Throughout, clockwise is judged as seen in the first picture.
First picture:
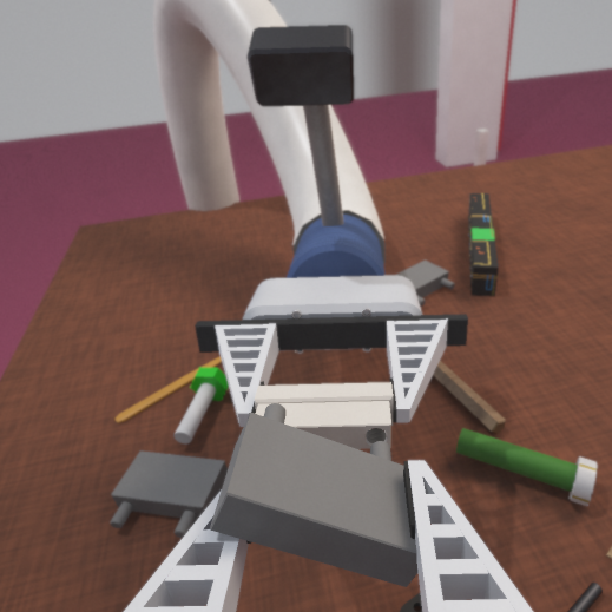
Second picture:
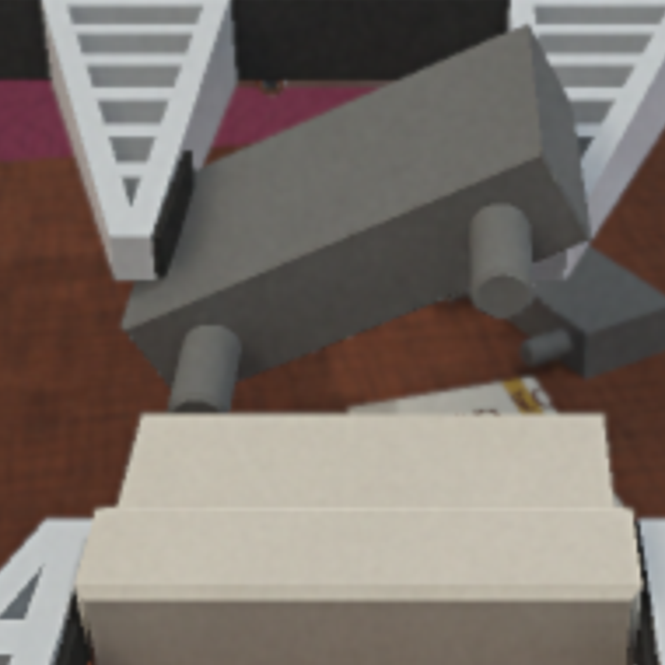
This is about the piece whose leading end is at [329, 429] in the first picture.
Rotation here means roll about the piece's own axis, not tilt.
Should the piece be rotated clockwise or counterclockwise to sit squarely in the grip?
Counterclockwise
